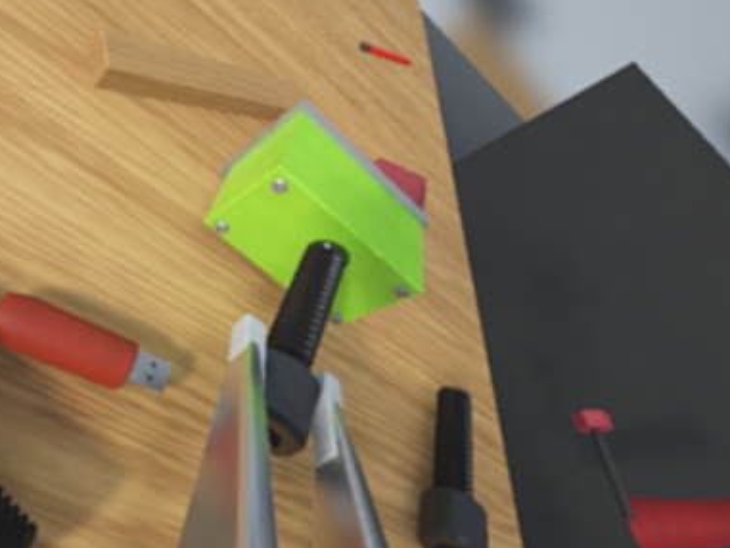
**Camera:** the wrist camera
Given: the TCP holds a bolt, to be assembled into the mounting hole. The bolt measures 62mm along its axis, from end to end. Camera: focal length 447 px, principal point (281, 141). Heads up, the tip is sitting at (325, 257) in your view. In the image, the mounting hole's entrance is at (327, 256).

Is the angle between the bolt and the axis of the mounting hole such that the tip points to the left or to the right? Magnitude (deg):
Right, 7°
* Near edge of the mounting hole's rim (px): (330, 240)
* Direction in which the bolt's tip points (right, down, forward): [0.35, -0.52, 0.77]
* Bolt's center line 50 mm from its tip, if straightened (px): (297, 397)
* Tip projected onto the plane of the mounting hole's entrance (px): (326, 252)
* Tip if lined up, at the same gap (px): (326, 260)
